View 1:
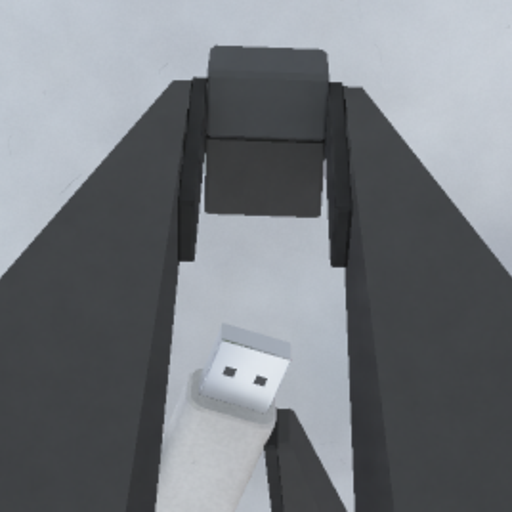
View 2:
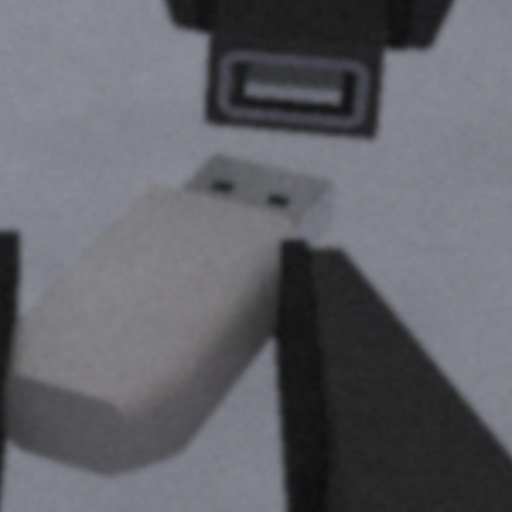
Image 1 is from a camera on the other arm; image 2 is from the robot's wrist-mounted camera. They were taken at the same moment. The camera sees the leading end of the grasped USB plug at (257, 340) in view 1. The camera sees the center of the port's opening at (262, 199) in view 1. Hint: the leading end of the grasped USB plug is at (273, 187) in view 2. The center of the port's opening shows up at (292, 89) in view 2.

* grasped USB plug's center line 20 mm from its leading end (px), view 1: (217, 431)
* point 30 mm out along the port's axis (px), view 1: (256, 357)
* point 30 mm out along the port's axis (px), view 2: (267, 235)
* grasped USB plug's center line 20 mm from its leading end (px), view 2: (182, 291)
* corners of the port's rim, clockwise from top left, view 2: (231, 60), (358, 71), (354, 118), (228, 106)
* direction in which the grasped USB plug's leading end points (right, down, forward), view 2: [0.42, -0.43, 0.80]
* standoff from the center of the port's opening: 0.0250 m
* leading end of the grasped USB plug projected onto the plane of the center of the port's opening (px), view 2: (294, 69)
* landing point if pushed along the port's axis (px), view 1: (262, 207)
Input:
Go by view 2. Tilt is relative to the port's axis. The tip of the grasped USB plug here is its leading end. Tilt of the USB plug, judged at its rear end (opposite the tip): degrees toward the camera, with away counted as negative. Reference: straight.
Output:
-2.5°
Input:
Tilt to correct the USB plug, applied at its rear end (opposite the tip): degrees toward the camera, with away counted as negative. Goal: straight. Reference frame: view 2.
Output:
2.5°
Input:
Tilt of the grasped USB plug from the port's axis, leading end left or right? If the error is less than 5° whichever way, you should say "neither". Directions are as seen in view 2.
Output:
right
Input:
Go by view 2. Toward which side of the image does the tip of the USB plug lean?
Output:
Right
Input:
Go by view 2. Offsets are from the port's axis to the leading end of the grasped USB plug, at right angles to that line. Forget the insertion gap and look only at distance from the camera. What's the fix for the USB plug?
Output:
Move it away from the camera.
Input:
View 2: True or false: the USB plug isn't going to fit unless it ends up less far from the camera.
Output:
False
